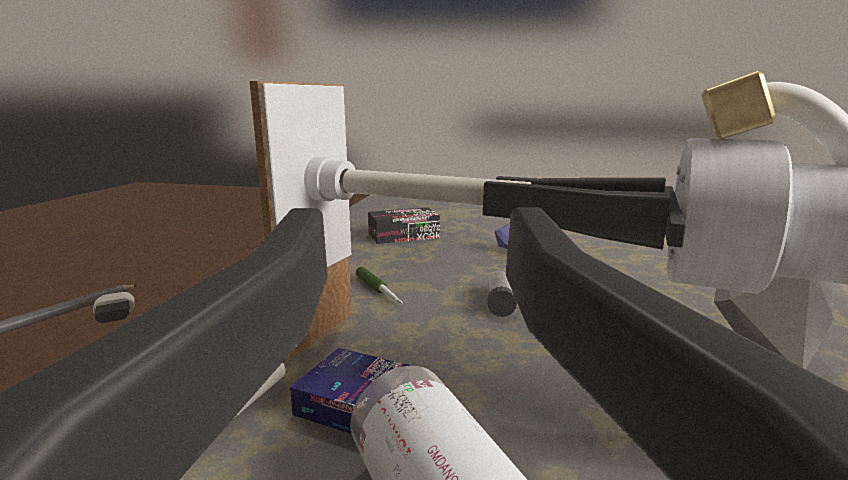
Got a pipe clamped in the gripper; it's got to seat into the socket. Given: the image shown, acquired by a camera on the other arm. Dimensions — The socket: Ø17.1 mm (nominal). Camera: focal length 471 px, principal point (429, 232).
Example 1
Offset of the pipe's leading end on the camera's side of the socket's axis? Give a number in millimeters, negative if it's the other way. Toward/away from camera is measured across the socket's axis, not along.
+0.3
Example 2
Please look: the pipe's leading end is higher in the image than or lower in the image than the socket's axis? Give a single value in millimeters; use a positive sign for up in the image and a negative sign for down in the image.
-0.1
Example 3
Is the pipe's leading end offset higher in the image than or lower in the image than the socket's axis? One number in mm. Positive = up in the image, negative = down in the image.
-0.1
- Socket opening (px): (346, 180)
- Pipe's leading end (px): (349, 181)
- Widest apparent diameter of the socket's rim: 25 px
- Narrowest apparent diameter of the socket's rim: 14 px
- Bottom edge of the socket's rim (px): (345, 192)
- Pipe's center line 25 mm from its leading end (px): (381, 183)
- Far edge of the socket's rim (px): (353, 181)
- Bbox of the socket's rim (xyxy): [339, 168, 353, 192]
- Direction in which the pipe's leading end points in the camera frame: [-0.91, -0.11, 0.39]
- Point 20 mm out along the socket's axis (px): (371, 182)
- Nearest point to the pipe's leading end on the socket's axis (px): (349, 180)
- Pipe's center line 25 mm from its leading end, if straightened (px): (381, 183)
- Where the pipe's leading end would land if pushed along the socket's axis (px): (346, 180)
